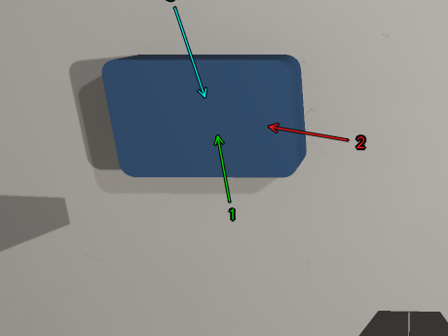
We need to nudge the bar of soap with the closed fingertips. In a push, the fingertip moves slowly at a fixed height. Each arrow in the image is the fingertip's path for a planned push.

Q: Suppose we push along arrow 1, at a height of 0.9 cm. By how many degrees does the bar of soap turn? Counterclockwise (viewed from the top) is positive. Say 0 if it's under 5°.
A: 0
